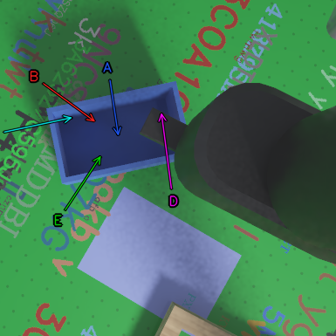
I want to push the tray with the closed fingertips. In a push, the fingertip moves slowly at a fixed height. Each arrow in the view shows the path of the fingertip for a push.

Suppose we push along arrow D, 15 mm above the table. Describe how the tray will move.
It slides, and turns counterclockwise by about 40° (seen from above).
